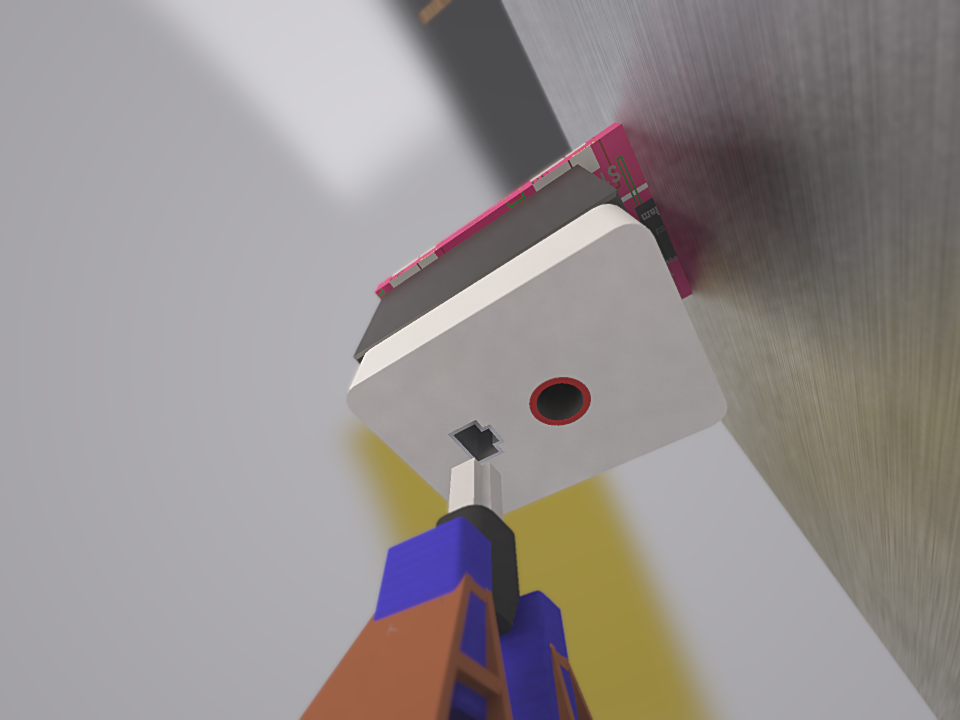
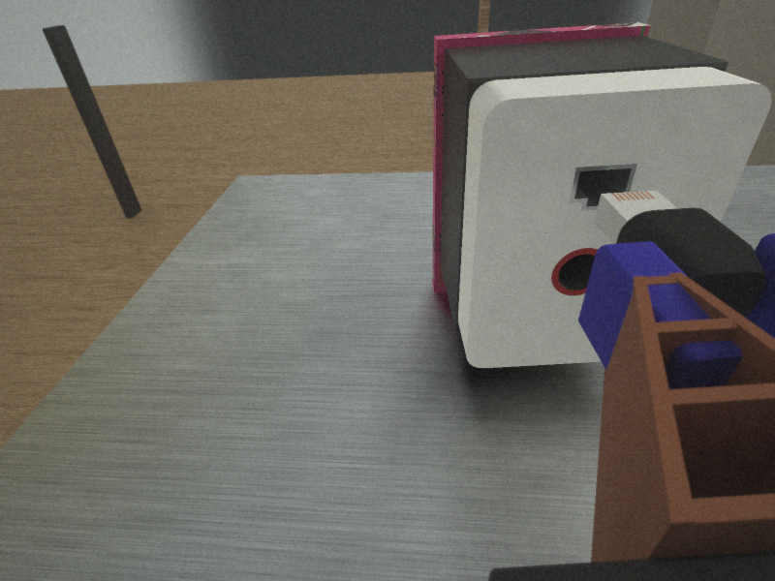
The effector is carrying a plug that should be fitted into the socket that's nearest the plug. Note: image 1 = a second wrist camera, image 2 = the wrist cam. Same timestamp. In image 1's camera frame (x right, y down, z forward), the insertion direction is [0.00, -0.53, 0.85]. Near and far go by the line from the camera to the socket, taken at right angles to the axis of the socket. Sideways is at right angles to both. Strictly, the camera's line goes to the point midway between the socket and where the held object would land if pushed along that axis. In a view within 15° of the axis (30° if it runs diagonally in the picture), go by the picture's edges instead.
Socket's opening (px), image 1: [476, 443]
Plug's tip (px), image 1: [476, 476]
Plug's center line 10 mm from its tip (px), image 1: [476, 510]
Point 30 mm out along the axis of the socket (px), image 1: [475, 544]
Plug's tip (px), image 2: [624, 205]
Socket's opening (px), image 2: [602, 183]
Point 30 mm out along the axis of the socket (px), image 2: [667, 249]
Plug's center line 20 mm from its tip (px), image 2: [672, 254]
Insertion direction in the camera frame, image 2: [-0.02, -0.60, 0.80]
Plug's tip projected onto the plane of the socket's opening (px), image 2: [602, 184]
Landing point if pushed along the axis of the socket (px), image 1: [476, 443]
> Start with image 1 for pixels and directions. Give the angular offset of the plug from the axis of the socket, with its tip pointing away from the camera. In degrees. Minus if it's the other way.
0
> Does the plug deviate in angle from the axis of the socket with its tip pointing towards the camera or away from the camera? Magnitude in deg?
0 deg
